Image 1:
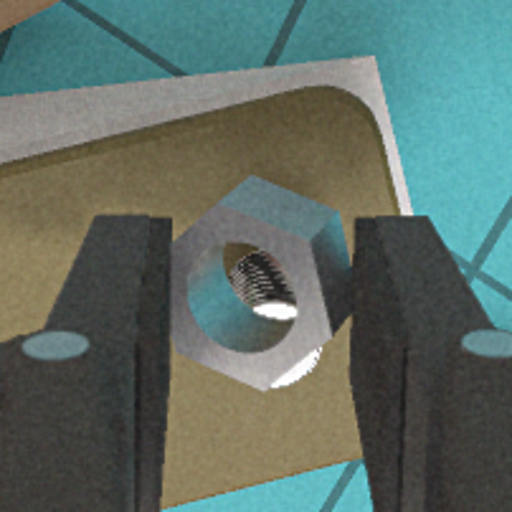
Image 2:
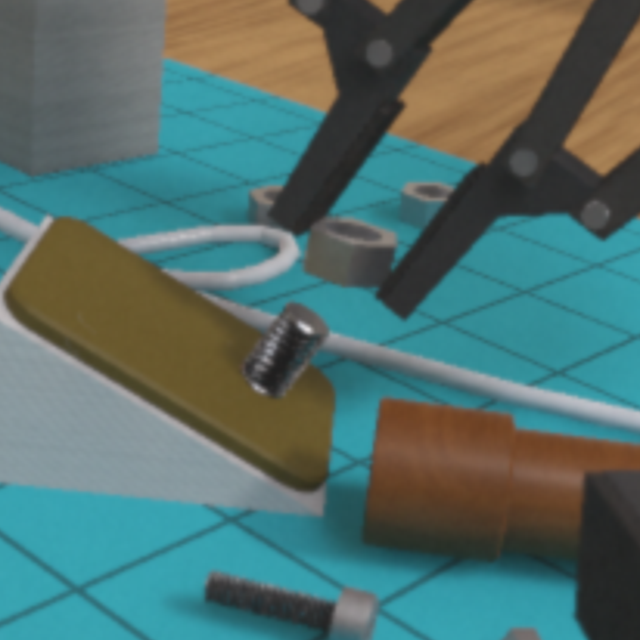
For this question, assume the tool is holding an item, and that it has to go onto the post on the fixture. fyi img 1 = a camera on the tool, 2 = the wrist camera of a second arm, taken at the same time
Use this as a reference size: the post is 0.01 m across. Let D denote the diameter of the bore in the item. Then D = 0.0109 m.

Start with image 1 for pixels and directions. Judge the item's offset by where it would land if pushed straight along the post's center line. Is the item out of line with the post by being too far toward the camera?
Yes

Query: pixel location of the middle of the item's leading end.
(274, 264)

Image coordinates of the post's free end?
(273, 345)

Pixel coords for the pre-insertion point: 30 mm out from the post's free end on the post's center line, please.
(284, 496)

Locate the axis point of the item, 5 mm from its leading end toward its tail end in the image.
(255, 283)

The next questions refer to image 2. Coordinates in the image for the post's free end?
(308, 318)

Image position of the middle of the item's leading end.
(344, 273)

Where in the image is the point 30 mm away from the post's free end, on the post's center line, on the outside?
(403, 189)

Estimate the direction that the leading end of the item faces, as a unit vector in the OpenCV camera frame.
[-0.20, 0.94, 0.28]

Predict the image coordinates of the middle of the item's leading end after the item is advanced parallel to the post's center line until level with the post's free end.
(323, 302)

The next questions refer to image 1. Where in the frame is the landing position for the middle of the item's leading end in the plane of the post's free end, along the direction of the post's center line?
(272, 238)
